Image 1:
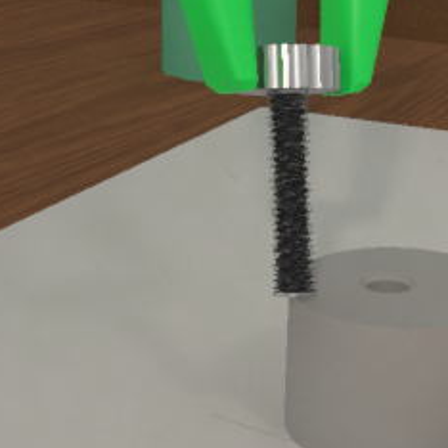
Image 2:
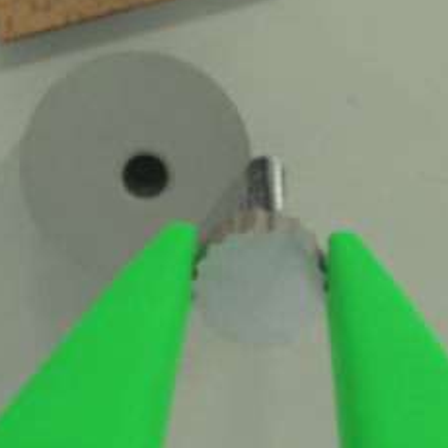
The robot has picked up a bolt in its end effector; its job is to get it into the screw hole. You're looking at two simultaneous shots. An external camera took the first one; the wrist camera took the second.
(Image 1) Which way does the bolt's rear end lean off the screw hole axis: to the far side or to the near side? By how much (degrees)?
far side, 17°
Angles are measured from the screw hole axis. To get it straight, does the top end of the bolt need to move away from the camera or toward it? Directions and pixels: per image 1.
Toward
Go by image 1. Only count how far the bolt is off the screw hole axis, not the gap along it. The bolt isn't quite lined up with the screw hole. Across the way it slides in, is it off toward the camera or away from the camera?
toward
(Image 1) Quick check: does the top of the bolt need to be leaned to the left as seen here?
No.
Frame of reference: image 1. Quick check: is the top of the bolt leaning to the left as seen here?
Yes.
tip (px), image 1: (294,294)
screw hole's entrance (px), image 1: (388,282)
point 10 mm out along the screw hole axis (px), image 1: (390,234)
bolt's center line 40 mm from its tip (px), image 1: (287,74)
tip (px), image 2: (264,175)
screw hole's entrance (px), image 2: (144,177)
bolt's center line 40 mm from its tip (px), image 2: (259,276)
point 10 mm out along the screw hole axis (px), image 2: (143,182)
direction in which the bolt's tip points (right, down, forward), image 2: [0.06, -0.35, 0.94]
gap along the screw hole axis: 2.4 mm
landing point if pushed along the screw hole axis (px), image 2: (263,174)
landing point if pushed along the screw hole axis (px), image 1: (293,306)
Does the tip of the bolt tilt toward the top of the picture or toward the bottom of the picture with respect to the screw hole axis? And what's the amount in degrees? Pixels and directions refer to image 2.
up, 16°
